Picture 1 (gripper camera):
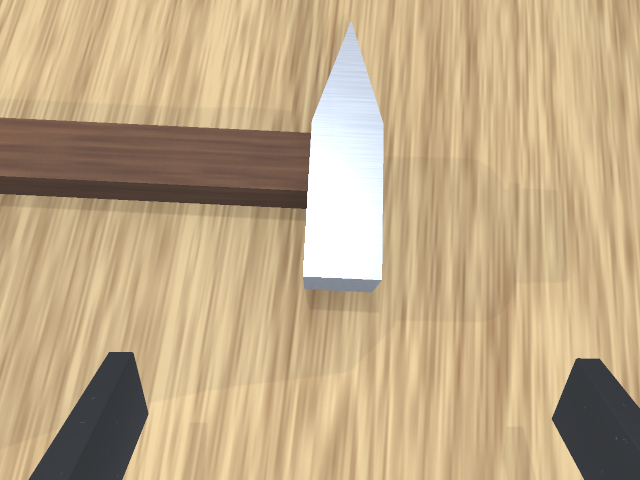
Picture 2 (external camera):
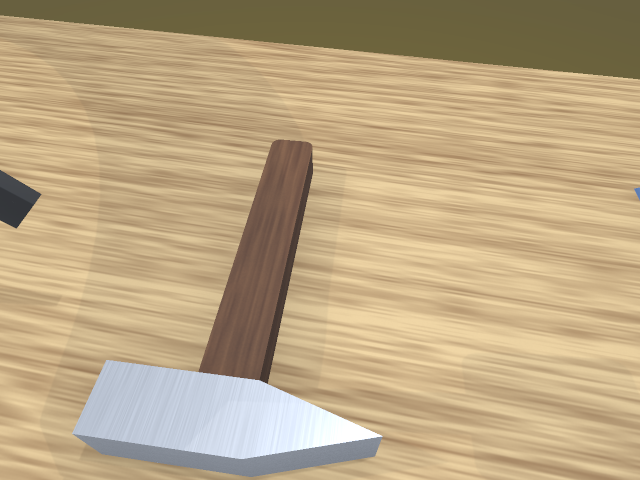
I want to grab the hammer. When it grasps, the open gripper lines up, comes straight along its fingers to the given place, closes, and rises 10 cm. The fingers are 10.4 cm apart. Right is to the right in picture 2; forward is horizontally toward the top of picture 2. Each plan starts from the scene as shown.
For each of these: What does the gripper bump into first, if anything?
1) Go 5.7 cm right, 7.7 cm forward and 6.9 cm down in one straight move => The hammer
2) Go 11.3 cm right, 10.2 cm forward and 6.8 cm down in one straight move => The hammer
